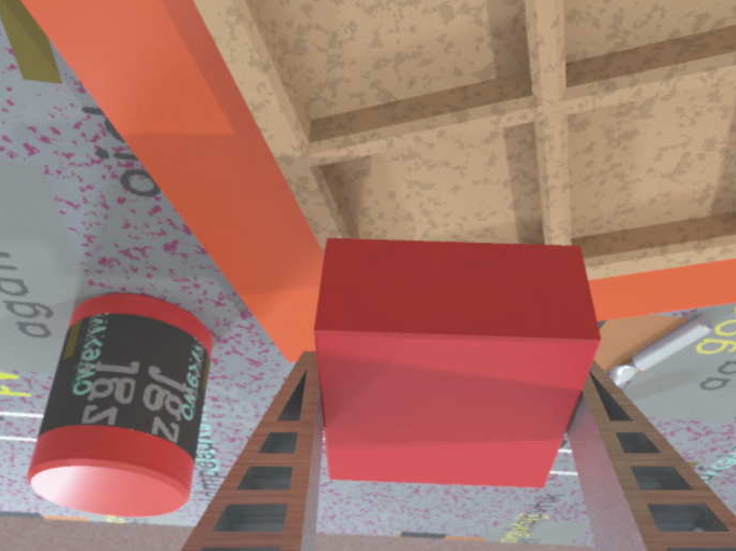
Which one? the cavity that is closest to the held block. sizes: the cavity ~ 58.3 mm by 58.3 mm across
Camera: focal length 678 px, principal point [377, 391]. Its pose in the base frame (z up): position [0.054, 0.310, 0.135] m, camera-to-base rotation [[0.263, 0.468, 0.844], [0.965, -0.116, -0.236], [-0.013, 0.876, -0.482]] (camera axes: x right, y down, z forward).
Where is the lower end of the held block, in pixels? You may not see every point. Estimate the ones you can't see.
[442, 327]

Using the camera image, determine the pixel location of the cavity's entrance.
[442, 224]

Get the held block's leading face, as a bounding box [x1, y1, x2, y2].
[329, 238, 576, 397]

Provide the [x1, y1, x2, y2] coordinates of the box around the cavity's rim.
[318, 126, 547, 296]

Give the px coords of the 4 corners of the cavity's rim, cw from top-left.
[318, 170], [535, 126], [547, 269], [375, 296]

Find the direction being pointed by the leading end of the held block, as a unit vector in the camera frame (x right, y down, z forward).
[0.04, -0.78, 0.62]

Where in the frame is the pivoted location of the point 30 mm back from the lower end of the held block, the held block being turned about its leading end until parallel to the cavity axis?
[447, 432]

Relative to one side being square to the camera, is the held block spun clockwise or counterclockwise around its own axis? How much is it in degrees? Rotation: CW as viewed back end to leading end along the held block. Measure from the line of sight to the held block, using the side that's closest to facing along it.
Clockwise, 6°

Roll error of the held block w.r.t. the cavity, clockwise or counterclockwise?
Clockwise

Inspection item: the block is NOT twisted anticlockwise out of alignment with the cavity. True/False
True

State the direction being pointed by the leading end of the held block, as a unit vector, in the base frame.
[0.17, -0.01, -0.99]

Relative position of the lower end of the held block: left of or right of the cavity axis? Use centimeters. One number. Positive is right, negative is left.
-0.13

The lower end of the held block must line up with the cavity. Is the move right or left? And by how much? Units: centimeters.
Right, 0.13 cm

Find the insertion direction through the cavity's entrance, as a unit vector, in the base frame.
[0.00, 0.00, -1.00]

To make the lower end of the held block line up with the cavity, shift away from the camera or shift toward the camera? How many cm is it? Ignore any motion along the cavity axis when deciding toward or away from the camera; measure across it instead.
Away, 0.87 cm

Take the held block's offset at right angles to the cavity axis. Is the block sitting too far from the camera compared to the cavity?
No

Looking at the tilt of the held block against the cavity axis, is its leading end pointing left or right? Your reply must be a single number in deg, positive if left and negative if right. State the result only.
-1

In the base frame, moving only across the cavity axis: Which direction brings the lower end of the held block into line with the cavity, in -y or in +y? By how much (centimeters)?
-y, 0.01 cm

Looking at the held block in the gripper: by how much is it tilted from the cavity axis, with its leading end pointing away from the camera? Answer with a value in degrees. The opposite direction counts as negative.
10

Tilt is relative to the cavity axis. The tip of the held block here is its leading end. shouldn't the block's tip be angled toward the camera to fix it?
yes
